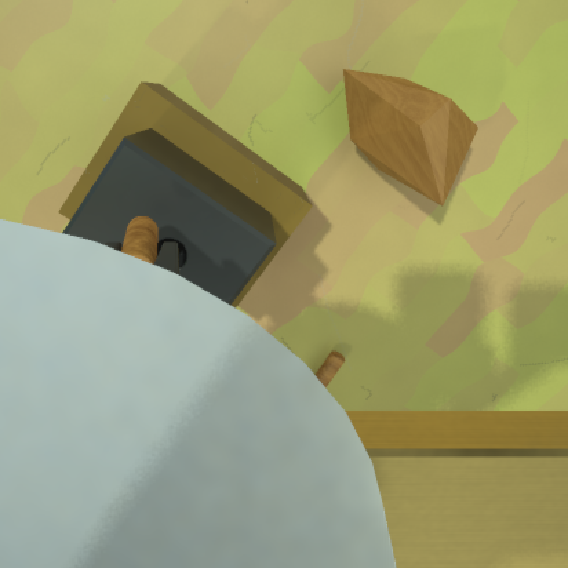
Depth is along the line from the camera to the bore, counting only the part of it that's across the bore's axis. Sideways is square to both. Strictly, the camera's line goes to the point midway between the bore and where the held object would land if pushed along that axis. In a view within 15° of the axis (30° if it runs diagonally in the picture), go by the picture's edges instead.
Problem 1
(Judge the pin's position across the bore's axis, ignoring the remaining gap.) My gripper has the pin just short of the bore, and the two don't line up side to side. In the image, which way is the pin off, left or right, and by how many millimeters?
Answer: Left, 8.6 mm

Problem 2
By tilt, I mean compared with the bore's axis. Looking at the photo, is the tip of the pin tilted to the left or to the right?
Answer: To the left.

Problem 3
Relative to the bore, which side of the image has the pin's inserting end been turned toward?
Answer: Left

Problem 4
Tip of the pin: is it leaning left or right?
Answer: Left.

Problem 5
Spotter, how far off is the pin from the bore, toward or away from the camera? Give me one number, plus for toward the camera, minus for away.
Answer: +5.7 mm

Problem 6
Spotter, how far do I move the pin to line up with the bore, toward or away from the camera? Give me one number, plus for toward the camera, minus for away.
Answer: -5.7 mm
